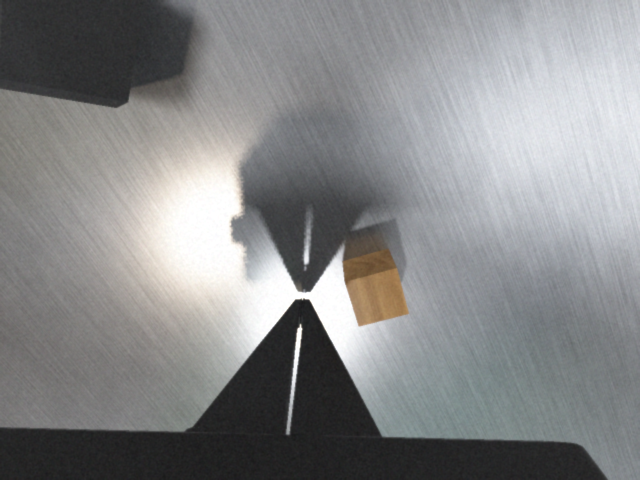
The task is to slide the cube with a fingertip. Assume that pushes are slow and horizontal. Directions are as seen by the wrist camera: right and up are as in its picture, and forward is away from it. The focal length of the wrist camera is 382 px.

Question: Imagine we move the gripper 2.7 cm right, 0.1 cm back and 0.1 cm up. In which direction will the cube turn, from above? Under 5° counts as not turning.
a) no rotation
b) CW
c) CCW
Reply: c

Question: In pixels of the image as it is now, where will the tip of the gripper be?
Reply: (361, 302)

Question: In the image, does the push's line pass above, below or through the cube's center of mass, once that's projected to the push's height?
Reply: Below it
